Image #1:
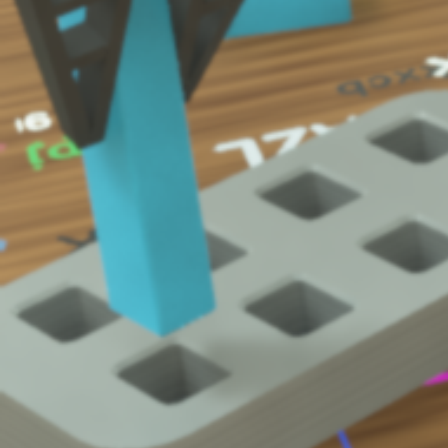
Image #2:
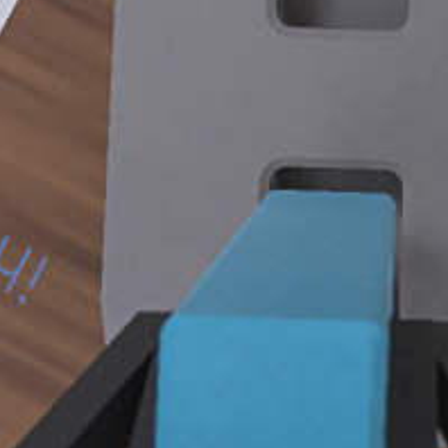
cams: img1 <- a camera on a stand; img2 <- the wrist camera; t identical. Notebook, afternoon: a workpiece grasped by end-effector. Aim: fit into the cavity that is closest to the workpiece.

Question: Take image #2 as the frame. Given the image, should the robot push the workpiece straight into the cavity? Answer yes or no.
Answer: Yes. It's lined up and straight, so guide it straight in.
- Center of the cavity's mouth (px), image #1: [173, 369]
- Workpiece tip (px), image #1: [163, 310]
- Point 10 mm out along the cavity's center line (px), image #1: [164, 316]
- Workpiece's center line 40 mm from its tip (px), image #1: [125, 87]
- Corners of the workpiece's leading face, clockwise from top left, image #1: [114, 309], [164, 284], [213, 311], [163, 337]
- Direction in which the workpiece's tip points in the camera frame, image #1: [0.06, 0.90, 0.43]
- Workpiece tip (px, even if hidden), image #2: [327, 276]
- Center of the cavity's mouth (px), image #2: [333, 255]
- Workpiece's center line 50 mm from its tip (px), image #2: [281, 428]
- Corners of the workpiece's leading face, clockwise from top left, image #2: [273, 197], [387, 201], [382, 357], [267, 353]
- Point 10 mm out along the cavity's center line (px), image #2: [328, 272]
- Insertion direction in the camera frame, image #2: [0.00, 0.08, 1.00]
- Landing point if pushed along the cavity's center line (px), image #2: [333, 257]
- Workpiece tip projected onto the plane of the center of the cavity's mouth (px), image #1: [173, 370]
